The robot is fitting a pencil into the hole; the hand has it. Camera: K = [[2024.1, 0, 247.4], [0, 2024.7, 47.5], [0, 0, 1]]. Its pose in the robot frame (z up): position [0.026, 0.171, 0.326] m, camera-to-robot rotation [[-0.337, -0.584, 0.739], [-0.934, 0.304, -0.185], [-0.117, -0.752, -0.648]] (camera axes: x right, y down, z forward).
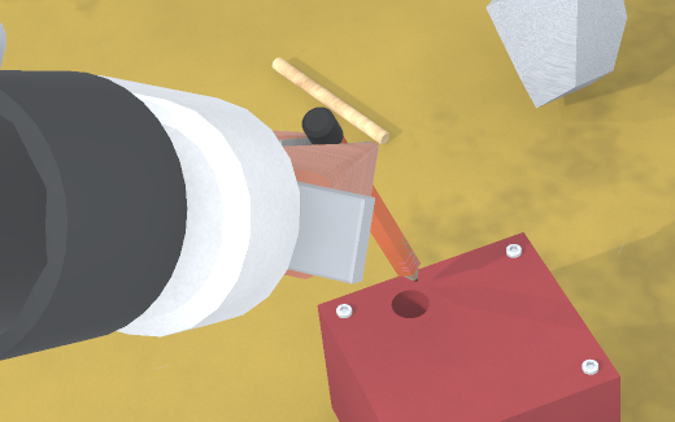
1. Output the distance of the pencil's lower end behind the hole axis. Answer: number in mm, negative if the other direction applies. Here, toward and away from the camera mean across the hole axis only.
4.9
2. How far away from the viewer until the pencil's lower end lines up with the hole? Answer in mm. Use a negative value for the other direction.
-4.9
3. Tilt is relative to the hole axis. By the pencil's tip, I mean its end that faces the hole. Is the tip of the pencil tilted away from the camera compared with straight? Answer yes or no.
yes
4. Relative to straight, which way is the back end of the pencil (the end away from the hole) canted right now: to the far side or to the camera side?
Camera side
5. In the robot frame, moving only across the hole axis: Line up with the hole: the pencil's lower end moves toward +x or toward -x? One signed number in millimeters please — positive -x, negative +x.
4.0
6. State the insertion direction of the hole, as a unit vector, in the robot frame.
[0.00, 0.00, -1.00]
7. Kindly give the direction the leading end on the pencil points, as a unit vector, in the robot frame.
[0.23, -0.29, -0.93]
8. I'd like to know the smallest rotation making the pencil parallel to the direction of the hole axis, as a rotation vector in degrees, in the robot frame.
[17, 14, 0]
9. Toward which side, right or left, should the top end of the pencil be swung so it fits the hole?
right
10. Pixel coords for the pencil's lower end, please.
(416, 280)
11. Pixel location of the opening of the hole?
(410, 304)
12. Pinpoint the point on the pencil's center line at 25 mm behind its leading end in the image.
(392, 242)
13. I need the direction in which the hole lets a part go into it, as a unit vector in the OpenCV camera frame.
[0.12, 0.75, 0.65]
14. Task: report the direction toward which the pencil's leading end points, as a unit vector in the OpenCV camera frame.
[0.30, 0.47, 0.83]
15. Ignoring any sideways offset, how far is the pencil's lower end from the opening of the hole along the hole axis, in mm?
3.5 mm
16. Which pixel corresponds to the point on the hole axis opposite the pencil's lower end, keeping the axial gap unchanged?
(409, 295)
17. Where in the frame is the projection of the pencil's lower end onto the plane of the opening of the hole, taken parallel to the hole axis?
(417, 289)
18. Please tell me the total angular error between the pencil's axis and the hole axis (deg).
22
